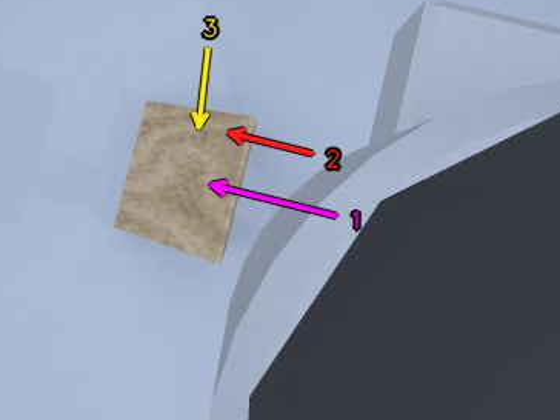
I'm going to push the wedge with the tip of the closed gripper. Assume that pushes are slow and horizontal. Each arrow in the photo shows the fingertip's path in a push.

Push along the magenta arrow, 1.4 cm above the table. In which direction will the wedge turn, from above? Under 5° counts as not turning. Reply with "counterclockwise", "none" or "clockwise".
none
